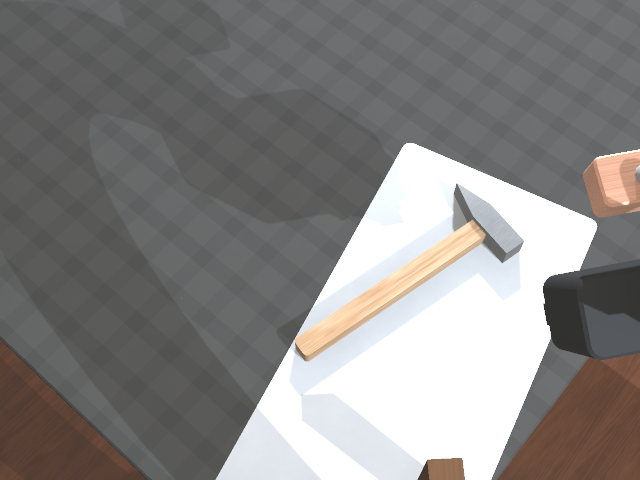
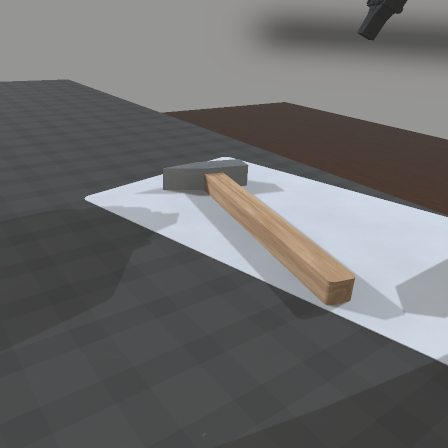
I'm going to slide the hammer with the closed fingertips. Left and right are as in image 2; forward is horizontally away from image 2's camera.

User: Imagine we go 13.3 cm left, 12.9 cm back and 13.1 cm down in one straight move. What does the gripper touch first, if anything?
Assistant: Nothing
